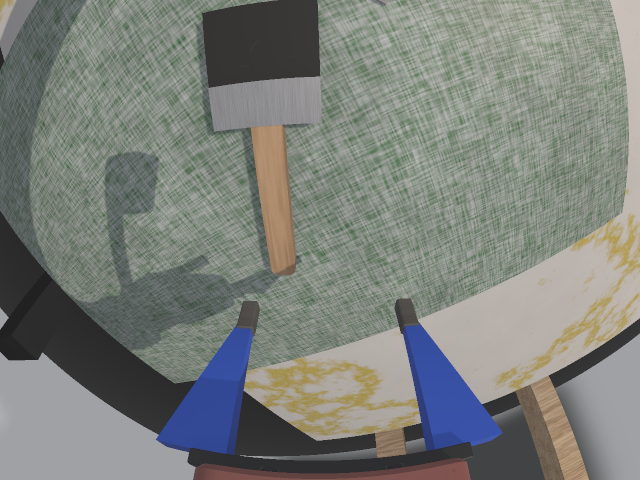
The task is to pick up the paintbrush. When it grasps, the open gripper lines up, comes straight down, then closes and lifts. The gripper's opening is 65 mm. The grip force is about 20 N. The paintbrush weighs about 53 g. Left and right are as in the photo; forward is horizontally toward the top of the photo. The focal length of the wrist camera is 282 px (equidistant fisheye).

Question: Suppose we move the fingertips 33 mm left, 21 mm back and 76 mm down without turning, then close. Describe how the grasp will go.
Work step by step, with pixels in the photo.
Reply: Open fingertips: [236, 248] and [323, 247]
Their height above the table: 3 mm
Way in: clear.
The fingers overlap it by 9 mm from their tips.
Width at the pads: 17 mm
Once gripped, the pads press on it head-on.
Weight: about 53 g
Center of mass: [267, 116], 94 mm horizontally from the middle of where it's gripped
The pads can hold that.
Answer: It's held firmly, and lifts cleanly.
